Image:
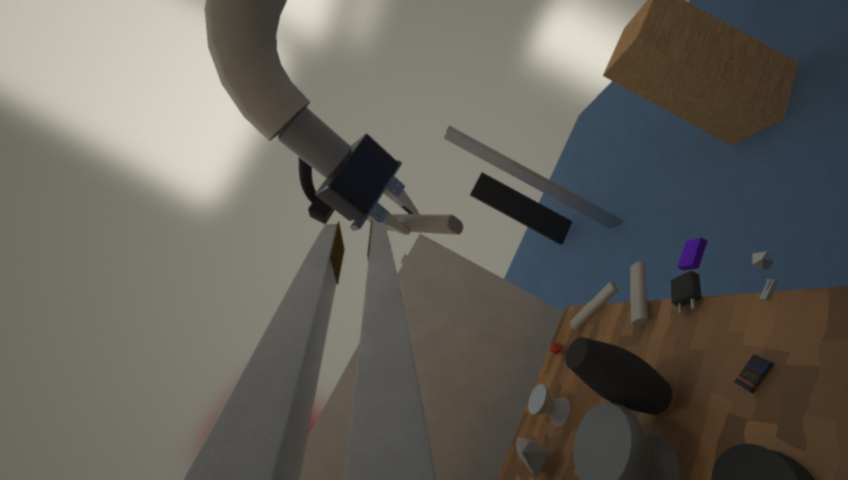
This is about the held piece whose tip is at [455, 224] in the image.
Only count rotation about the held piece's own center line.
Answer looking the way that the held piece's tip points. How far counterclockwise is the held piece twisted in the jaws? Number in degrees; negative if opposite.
-12.4
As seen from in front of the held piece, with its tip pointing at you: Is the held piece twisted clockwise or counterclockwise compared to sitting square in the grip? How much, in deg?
counterclockwise, 12.4 degrees
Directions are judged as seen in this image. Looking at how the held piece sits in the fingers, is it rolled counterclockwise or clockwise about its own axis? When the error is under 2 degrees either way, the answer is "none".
counterclockwise
